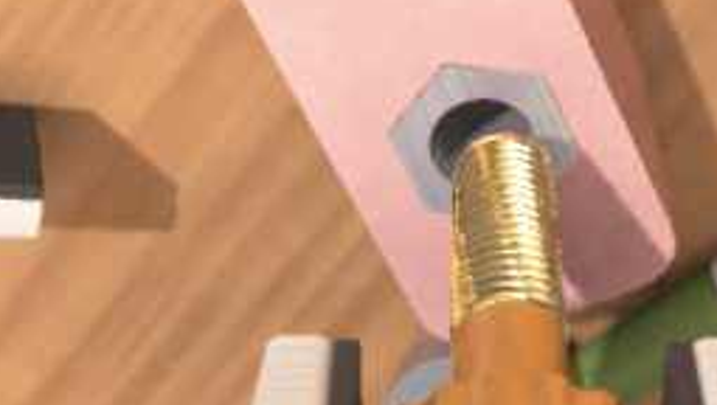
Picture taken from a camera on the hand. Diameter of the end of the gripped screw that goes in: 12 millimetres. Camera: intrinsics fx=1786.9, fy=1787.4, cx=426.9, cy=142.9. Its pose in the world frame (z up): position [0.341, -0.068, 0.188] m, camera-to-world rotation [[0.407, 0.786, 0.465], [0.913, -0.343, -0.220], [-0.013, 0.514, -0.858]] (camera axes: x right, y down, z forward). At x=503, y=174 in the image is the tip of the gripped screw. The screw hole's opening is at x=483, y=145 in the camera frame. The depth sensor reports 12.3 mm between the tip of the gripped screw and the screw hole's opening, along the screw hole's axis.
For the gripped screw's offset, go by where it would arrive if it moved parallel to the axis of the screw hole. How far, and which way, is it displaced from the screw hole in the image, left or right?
2 mm right
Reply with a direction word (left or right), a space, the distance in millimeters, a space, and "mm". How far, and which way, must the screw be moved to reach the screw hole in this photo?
left 2 mm
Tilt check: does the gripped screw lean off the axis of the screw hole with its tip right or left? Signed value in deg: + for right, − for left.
0
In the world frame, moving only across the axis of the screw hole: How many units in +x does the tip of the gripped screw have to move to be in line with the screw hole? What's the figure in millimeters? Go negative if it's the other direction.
2
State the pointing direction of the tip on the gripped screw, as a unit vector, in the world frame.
[0.01, 0.00, -1.00]
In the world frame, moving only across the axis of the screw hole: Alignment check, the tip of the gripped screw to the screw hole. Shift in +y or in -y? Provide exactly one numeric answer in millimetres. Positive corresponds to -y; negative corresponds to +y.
3
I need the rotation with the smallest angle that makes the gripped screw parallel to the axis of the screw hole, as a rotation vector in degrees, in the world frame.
[0, 0, 0]
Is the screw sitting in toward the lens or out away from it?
in
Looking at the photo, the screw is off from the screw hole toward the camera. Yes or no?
Yes
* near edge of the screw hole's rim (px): x=481, y=98
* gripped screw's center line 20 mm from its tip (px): x=506, y=273
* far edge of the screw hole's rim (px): x=484, y=191
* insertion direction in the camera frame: [0.01, -0.51, 0.86]
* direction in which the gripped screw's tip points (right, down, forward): [0.02, -0.51, 0.86]
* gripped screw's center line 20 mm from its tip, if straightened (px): x=507, y=273
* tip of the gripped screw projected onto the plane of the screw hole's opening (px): x=500, y=122
